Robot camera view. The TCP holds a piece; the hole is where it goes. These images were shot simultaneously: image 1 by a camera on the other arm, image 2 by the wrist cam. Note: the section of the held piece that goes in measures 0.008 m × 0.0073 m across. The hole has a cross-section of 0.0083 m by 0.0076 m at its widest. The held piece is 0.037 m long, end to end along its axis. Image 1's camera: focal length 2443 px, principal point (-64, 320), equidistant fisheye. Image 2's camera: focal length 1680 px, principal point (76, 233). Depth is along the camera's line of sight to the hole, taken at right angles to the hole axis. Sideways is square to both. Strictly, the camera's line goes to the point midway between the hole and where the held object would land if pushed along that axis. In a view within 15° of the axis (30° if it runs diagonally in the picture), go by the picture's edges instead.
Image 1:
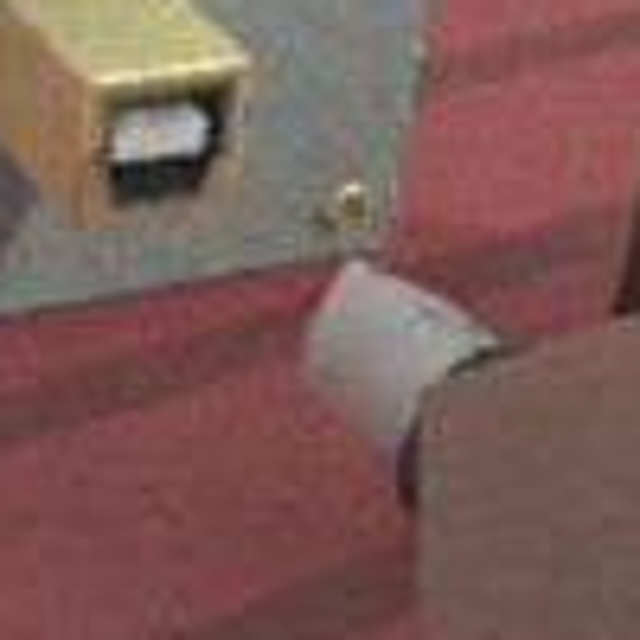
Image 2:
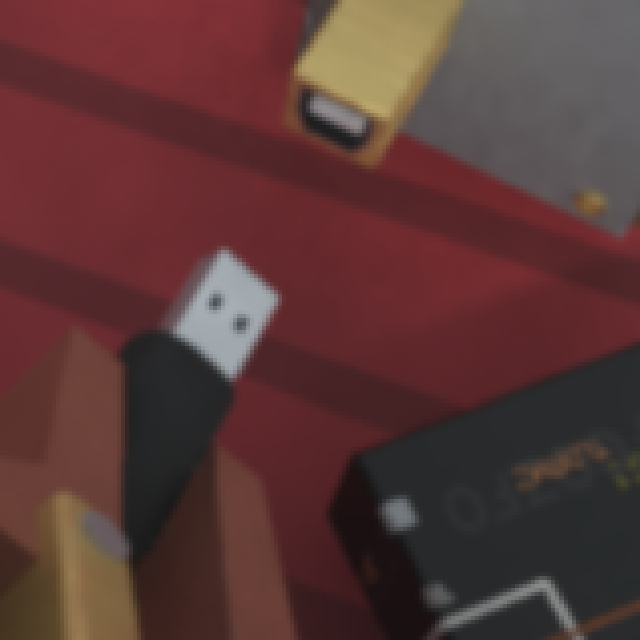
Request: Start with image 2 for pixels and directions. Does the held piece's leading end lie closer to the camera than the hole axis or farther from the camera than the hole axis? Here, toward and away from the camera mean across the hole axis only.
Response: Closer

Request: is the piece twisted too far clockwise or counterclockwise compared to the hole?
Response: clockwise

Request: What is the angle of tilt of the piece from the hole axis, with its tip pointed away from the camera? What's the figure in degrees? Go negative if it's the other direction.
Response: 5

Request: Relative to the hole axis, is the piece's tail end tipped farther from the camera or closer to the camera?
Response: Closer
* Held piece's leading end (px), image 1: (360, 332)
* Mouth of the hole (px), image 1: (164, 146)
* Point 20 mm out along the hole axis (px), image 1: (324, 312)
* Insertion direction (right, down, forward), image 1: [-0.39, -0.53, 0.75]
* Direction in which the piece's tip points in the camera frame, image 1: [-0.43, -0.45, 0.78]
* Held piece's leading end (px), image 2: (232, 280)
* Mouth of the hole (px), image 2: (333, 122)
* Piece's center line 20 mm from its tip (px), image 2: (145, 428)
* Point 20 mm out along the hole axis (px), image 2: (248, 257)
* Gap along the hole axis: 2.37 cm
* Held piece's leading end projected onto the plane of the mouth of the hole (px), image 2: (334, 117)
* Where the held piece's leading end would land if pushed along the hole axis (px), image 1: (166, 132)
